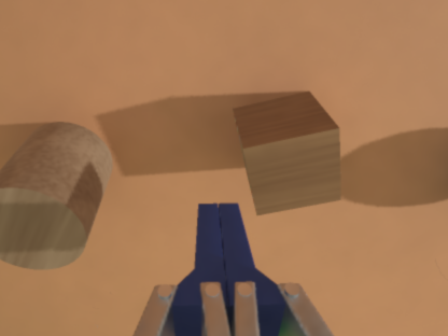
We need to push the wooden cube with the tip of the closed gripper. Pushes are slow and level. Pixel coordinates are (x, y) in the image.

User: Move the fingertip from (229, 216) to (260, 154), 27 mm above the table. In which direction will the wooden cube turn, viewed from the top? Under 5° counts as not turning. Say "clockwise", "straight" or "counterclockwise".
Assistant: clockwise

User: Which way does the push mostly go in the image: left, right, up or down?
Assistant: up
